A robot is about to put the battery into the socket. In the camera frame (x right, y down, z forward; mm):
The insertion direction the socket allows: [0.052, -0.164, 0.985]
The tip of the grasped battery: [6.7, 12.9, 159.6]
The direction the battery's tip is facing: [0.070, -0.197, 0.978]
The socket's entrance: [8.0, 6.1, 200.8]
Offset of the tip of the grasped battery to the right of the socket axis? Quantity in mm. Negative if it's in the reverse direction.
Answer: 0.9

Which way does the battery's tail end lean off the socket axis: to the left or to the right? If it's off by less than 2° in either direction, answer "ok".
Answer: ok

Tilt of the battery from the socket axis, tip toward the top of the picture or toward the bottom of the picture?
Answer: up
